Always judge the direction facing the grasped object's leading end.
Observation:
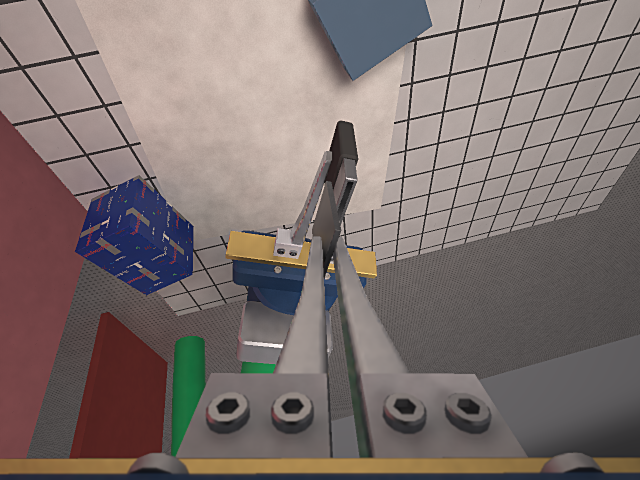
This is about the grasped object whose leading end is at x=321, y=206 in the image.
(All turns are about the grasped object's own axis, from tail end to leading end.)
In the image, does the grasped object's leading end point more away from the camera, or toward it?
away
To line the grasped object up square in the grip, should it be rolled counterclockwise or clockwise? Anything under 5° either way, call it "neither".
clockwise
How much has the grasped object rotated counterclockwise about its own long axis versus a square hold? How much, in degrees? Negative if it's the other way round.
13.3
